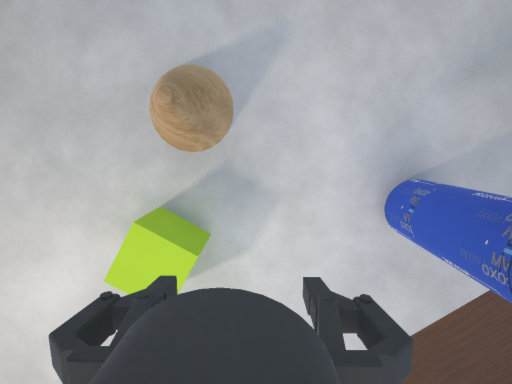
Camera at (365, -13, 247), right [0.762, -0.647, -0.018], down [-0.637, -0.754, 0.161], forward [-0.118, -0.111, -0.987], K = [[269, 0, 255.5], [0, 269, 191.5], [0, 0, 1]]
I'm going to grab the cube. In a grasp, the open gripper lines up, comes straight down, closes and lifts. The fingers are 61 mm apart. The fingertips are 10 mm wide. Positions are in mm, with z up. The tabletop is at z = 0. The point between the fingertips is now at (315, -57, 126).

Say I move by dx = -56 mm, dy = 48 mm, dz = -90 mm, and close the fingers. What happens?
It slips out as the fingers close.
